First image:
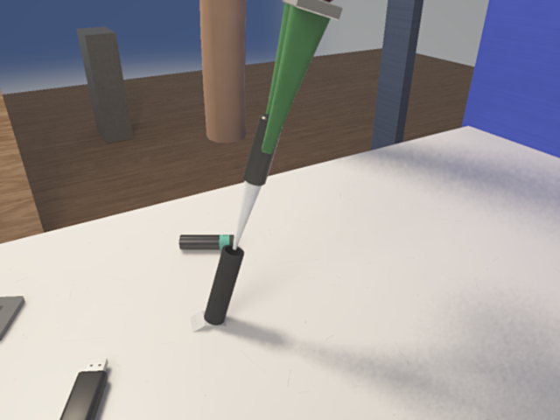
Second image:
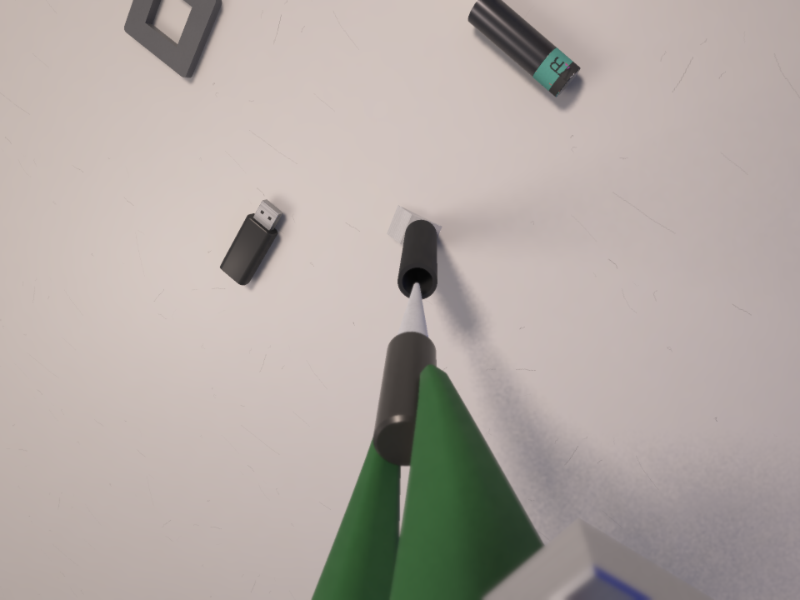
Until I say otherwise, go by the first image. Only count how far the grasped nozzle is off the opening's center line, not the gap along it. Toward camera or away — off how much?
0.7 mm toward the camera.
